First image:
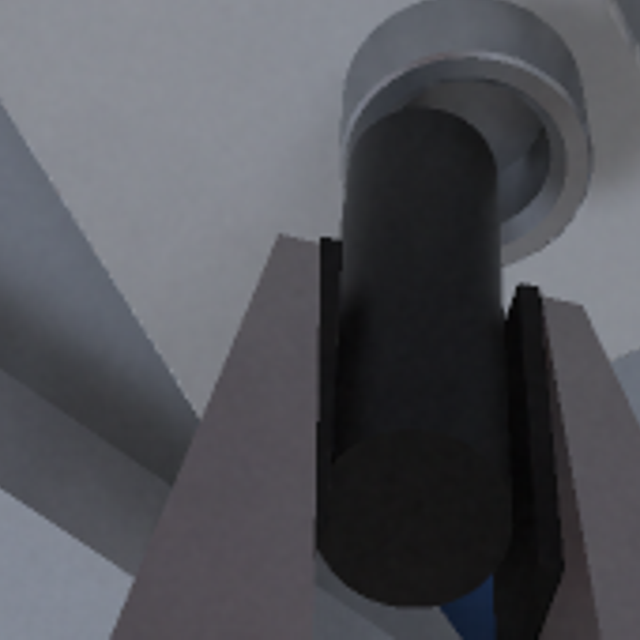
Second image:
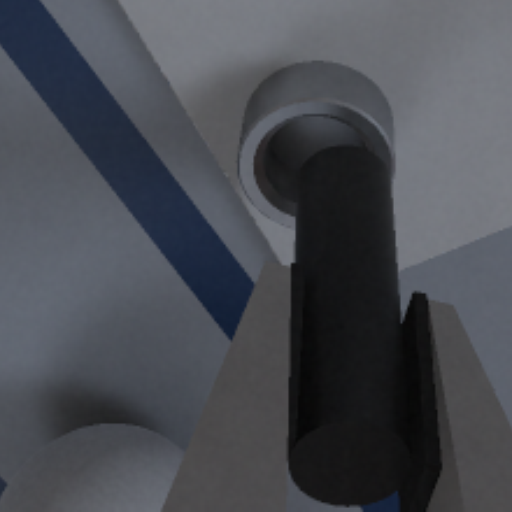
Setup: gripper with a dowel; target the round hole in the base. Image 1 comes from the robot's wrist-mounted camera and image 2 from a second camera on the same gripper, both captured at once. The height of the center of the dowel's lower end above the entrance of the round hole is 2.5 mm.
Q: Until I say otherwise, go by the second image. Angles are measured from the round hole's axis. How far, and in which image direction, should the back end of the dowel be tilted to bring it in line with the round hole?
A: 2° to the left
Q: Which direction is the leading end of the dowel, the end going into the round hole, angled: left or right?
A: left
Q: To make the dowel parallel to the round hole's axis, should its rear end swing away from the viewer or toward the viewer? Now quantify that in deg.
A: 5 degrees toward
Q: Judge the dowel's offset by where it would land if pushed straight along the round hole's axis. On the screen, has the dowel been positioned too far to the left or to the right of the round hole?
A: It has been positioned too far to the right.
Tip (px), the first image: (422, 177)
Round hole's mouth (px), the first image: (466, 165)
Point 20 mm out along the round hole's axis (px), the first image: (475, 324)
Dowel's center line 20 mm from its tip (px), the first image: (418, 319)
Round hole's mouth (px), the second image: (316, 168)
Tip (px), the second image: (344, 183)
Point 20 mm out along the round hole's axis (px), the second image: (310, 269)
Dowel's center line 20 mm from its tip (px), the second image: (346, 301)
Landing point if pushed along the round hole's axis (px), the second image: (344, 171)
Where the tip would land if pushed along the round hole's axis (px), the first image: (421, 160)
